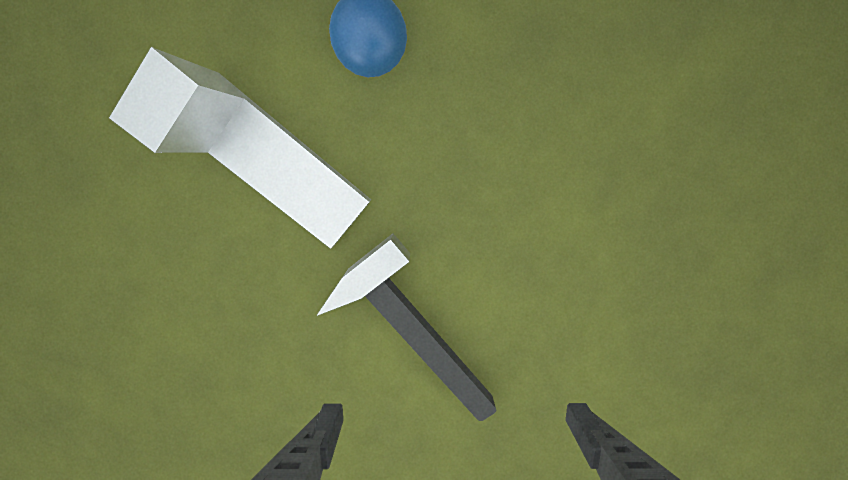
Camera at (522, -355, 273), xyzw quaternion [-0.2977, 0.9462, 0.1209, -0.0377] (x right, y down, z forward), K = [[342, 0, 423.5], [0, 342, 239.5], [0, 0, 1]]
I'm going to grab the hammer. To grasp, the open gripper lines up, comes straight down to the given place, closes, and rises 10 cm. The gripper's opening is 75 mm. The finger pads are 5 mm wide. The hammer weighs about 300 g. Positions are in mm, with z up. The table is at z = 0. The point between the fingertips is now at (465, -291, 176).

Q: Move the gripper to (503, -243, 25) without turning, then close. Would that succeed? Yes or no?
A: No

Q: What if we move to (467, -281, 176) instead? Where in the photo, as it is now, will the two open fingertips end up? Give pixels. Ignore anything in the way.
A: (323, 429) and (542, 428)

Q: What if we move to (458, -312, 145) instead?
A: (400, 330) and (580, 330)

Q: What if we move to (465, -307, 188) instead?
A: (362, 404) and (615, 403)

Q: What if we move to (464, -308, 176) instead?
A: (371, 379) and (600, 379)

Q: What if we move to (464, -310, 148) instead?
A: (384, 329) and (568, 329)

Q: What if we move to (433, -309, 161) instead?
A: (445, 390) and (640, 389)
